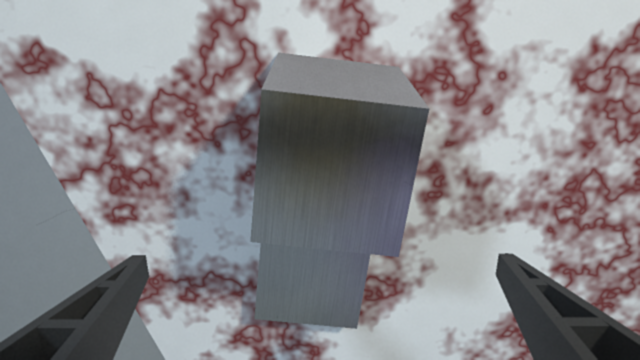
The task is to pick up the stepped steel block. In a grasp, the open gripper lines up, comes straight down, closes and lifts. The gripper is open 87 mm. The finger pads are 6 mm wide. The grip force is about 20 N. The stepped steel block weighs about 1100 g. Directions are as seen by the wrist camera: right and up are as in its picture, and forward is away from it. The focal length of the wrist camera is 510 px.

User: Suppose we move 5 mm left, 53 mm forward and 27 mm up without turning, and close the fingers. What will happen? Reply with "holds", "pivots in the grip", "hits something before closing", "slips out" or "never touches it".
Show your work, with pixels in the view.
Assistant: Open fingertips: (184, 164) and (431, 163)
Their height above the table: 15 mm
Way in: clear.
The fingers overlap it by 41 mm from their tips.
Width at the pads: 43 mm
Once gripped, the pads press on it about 5° from head-on.
Weight: about 1100 g
Center of mass: (327, 173), 0 mm horizontally from the middle of where it's gripped
The pads can hold that.
Answer: holds

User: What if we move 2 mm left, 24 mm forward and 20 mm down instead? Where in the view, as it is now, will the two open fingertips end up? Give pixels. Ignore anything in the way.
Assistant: (167, 318) and (461, 317)

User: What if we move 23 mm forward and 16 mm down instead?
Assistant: (174, 306) and (469, 305)

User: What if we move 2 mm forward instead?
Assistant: (150, 264) and (494, 262)

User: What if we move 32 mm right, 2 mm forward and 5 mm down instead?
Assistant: (276, 284) and (620, 283)

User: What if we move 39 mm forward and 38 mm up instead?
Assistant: (188, 127) and (455, 126)

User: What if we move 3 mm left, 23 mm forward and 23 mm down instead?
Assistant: (164, 331) and (460, 329)
